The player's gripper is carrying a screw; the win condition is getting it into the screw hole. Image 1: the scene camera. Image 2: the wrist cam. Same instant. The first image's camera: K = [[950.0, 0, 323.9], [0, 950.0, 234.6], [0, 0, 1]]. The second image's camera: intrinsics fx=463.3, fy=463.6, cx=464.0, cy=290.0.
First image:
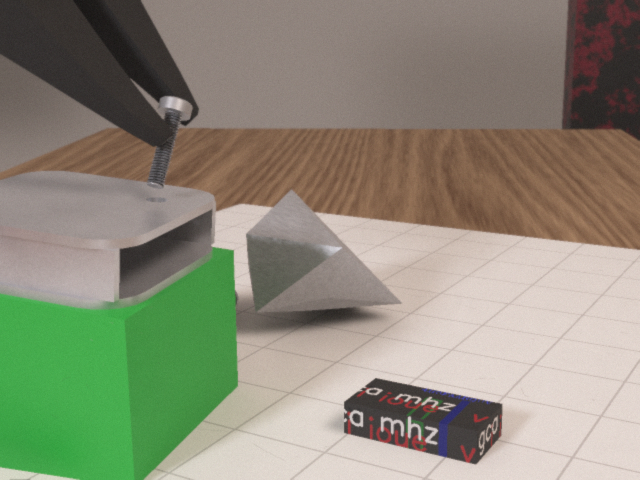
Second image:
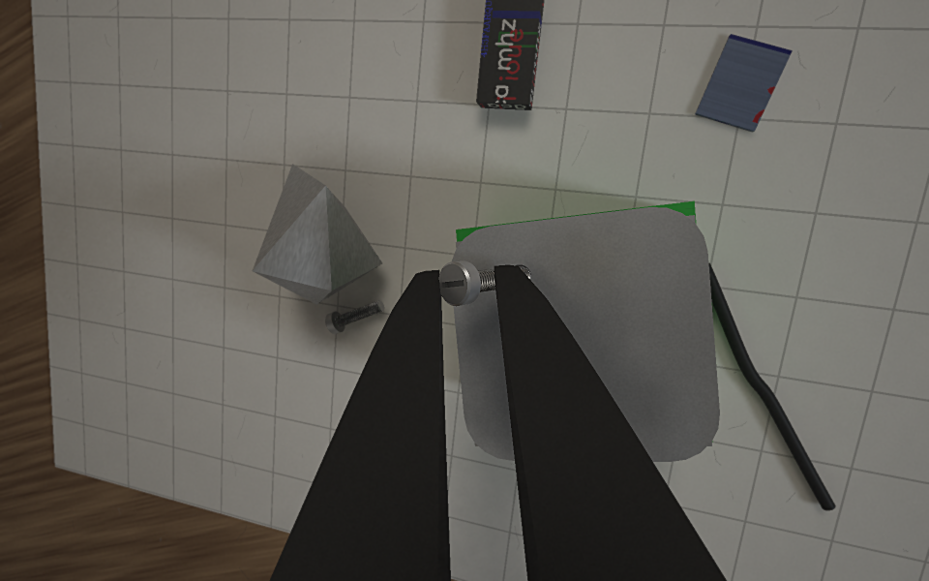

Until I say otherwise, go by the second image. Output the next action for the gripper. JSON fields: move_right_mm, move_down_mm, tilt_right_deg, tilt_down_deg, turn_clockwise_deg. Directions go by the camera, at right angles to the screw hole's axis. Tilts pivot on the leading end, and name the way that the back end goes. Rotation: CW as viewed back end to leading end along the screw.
{"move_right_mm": -1.7, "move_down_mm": 0.0, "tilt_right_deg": 29, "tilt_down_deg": -2, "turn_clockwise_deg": 0}
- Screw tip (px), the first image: (154, 186)
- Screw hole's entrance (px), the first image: (157, 199)
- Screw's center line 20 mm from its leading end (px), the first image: (169, 130)
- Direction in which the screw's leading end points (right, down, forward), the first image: [-0.21, 0.95, -0.21]
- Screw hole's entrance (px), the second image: (519, 275)
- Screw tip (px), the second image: (523, 276)
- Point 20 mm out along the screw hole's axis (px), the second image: (510, 278)
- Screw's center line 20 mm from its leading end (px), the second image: (479, 281)
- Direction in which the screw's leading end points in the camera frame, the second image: [0.68, -0.09, 0.73]
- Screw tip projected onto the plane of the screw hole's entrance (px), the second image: (525, 275)
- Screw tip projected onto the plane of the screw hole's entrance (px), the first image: (154, 200)

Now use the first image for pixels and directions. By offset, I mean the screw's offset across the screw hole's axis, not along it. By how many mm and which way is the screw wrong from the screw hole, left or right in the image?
0.9 mm left
